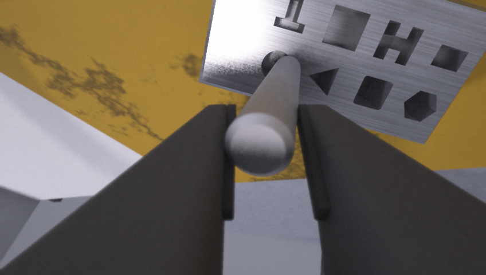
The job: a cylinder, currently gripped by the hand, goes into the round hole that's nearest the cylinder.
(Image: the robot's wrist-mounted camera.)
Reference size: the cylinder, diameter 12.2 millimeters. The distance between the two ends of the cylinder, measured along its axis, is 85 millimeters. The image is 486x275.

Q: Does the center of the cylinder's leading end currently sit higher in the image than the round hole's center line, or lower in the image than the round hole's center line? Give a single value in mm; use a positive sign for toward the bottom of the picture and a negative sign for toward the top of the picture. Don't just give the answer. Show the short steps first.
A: Tip at [287, 69], round hole at [276, 66]
Gap along the axis ≈ 3.7 mm
Pushed straight in, it lands at [287, 67]
Its miss has a component of 1.1 px toward the bottom of the picture
Scale that way ≈ 2.11 px/mm
Offset = 1.1 / 2.11 = 0.5 mm
Final answer: 0.5

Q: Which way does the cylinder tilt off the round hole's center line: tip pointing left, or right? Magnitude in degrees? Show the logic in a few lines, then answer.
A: Tip at [287, 69]
50 mm back along its center line: [277, 96]
If it were straight, that would be at [299, 99]
The difference has a component of 22.5 px left
At about 3.46 px/mm, that's 22.5 / 3.46 = 6.5 mm
Its rear end leans asin(6.5 / 50) = 7° that way, so its tip points right
Final answer: 7° right

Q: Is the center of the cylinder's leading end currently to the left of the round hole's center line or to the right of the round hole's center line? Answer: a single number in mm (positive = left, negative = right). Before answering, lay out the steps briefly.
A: Tip at [287, 69], round hole at [276, 66]
Gap along the axis ≈ 3.7 mm
Pushed straight in, it lands at [287, 67]
Its miss has a component of 10.6 px right
Scale that way ≈ 2.08 px/mm
Offset = 10.6 / 2.08 = 5.1 mm
Final answer: -5.1

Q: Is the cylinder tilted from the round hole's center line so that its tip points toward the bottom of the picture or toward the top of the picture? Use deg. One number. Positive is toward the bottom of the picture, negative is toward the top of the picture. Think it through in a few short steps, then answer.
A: Tip at [287, 69]
50 mm back along its center line: [277, 96]
If it were straight, that would be at [299, 99]
The difference has a component of 2.6 px toward the top of the picture
At about 3.33 px/mm, that's 2.6 / 3.33 = 0.8 mm
Its rear end leans asin(0.8 / 50) = 1° that way, so its tip points toward the bottom of the picture
Final answer: 1
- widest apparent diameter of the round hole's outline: 31 px
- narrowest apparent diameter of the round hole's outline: 30 px
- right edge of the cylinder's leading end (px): [297, 69]
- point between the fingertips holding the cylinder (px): [266, 109]
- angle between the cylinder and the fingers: 29°
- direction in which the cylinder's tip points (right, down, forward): [0.22, -0.40, 0.89]
